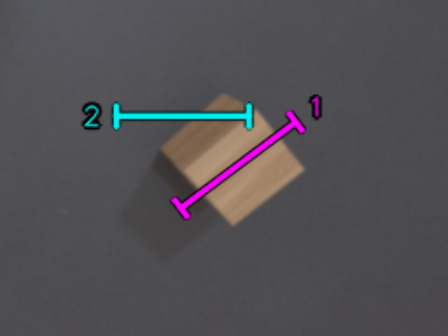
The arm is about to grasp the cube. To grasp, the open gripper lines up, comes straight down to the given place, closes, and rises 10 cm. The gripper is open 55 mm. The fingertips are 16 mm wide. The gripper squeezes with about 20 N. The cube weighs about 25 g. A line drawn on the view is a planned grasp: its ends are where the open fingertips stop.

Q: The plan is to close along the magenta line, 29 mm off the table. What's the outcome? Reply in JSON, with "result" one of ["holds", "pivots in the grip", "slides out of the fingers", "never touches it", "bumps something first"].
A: {"result": "holds"}
